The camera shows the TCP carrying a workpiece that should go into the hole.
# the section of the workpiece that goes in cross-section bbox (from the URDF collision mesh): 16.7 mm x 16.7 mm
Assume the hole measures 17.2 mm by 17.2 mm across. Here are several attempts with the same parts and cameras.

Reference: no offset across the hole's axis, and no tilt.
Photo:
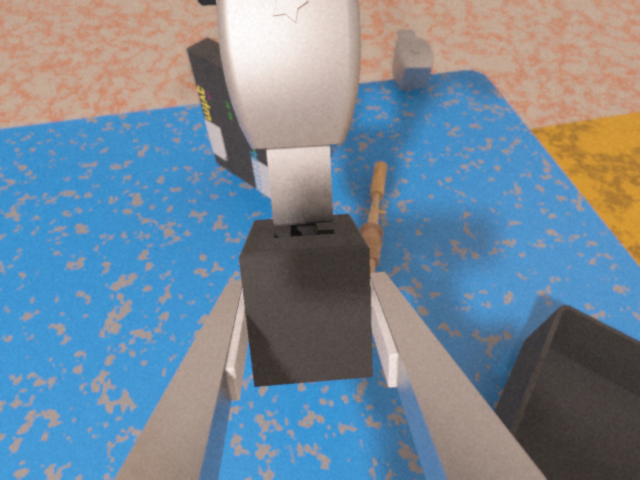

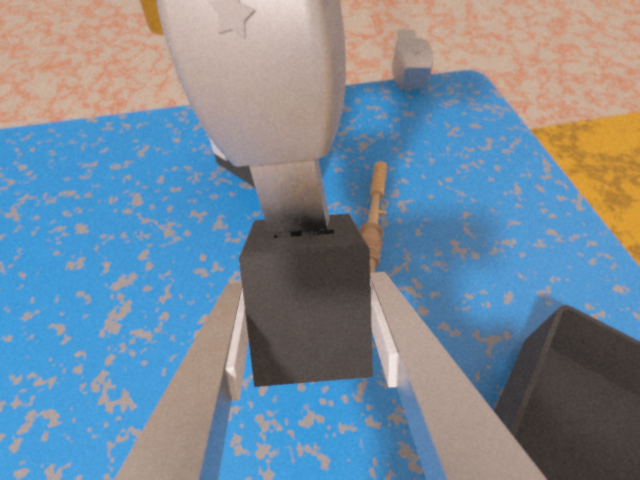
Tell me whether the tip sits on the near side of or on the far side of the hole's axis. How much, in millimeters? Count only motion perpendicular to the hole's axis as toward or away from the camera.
3.7 mm to the near side
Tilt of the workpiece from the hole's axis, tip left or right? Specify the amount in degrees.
8 degrees right
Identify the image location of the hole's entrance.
(303, 228)
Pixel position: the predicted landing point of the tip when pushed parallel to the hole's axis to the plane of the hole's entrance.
(304, 231)

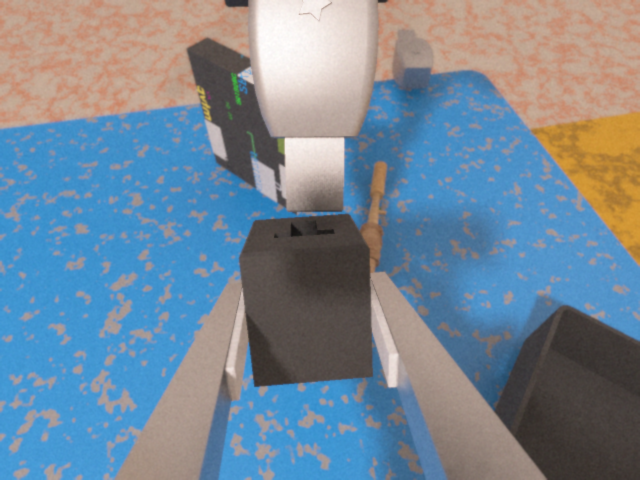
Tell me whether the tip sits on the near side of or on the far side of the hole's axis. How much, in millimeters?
6.5 mm to the far side
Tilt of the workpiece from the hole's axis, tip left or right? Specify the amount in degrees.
3 degrees left
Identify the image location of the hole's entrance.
(303, 228)
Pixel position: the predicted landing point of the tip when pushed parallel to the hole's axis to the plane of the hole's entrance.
(315, 222)

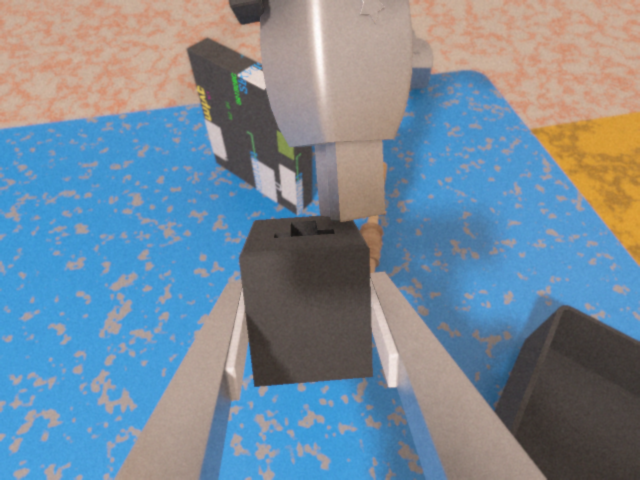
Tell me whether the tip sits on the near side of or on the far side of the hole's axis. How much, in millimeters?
1.4 mm to the far side
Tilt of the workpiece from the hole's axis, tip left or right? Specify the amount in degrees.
1 degree right
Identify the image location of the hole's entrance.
(303, 228)
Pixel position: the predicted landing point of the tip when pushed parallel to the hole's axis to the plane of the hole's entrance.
(346, 224)

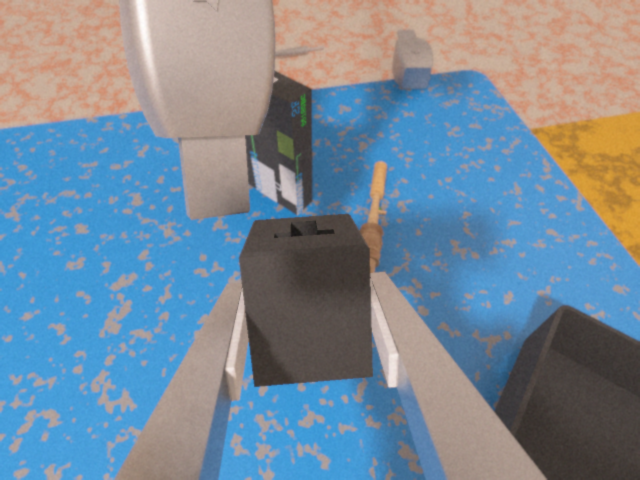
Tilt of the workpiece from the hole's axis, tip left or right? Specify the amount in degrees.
2 degrees left
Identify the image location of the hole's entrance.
(303, 228)
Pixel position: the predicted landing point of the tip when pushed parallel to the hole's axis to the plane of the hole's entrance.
(216, 234)

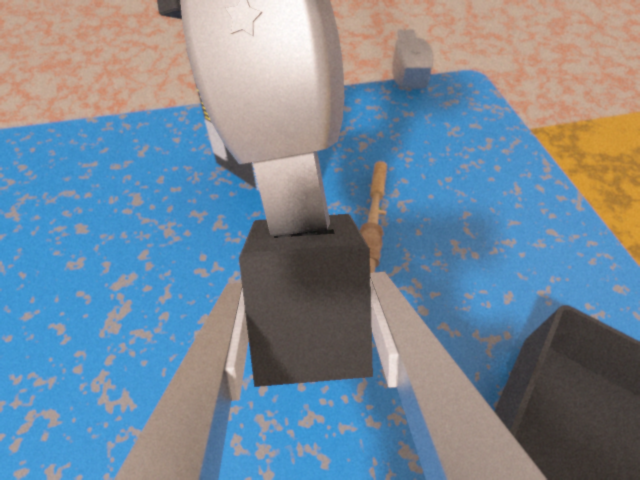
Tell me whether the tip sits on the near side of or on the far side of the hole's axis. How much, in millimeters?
1.6 mm to the near side
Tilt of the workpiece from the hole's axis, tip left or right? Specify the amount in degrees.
7 degrees right
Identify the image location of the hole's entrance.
(303, 228)
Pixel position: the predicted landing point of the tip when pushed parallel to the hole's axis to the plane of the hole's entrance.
(305, 229)

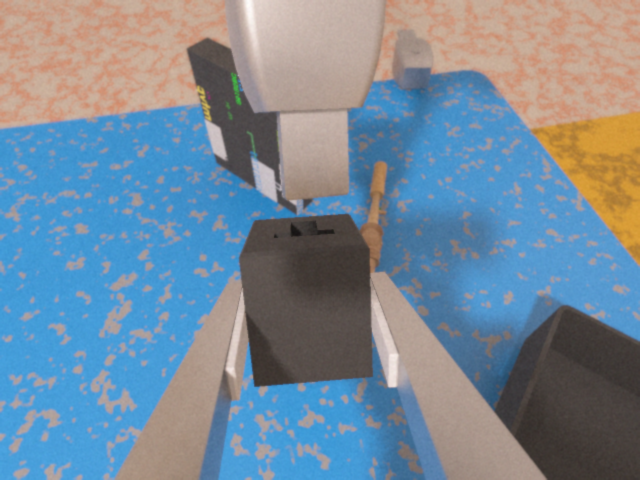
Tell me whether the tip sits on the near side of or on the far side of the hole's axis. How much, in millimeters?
8.2 mm to the near side
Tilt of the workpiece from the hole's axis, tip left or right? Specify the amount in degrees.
1 degree left
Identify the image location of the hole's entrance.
(303, 228)
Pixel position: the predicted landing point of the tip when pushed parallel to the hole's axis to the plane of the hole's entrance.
(312, 234)

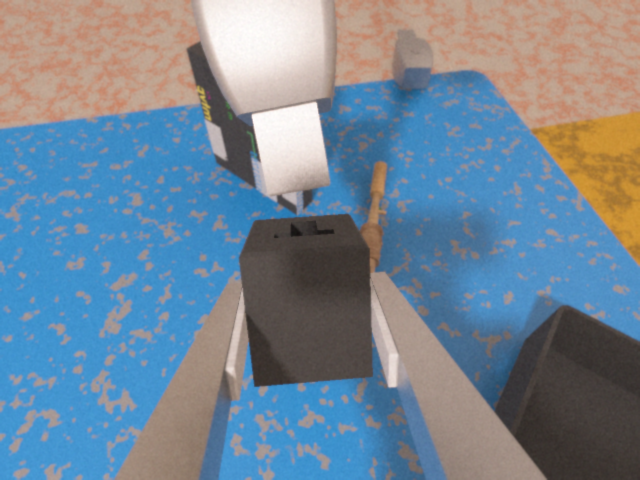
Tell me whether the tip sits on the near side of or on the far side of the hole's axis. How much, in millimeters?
4.5 mm to the near side
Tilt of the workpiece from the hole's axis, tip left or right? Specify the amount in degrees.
7 degrees right
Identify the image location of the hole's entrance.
(303, 228)
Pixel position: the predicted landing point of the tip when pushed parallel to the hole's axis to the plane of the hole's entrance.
(304, 232)
